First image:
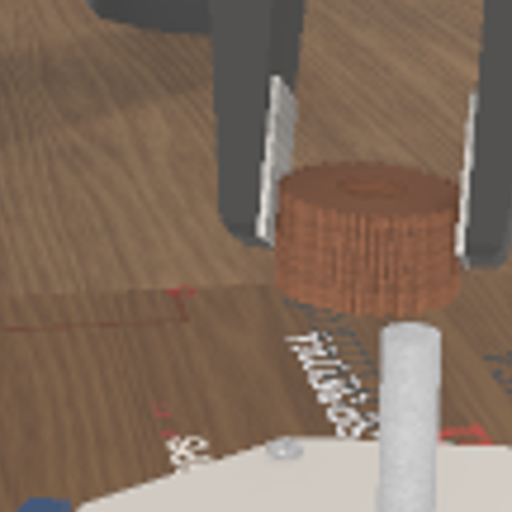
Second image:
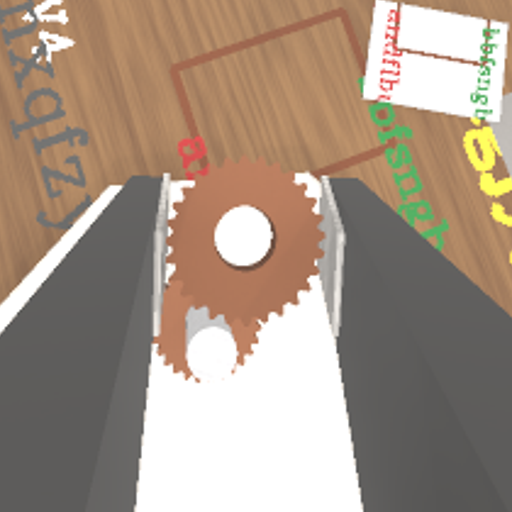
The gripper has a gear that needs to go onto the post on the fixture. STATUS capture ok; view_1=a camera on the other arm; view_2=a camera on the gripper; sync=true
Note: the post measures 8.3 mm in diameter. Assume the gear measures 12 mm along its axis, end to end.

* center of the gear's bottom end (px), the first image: (367, 283)
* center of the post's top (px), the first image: (411, 333)
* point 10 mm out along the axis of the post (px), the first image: (413, 264)
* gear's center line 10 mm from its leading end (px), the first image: (371, 206)
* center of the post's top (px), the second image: (212, 354)
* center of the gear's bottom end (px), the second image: (243, 235)
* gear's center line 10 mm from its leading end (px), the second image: (245, 237)
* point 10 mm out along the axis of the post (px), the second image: (214, 365)
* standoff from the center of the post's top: 13.4 mm
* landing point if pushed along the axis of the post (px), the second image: (238, 232)
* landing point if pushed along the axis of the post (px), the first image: (365, 382)
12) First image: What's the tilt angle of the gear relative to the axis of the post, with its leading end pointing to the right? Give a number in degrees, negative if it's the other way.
-2
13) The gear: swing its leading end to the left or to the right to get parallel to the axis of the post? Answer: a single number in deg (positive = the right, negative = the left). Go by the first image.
2
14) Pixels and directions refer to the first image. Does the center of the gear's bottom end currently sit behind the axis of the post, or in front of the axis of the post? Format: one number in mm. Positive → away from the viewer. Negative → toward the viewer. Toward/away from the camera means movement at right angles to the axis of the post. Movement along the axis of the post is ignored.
-18.4
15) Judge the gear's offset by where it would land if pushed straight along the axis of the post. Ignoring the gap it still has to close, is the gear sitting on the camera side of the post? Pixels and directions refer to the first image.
Yes
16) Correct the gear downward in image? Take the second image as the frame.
Yes
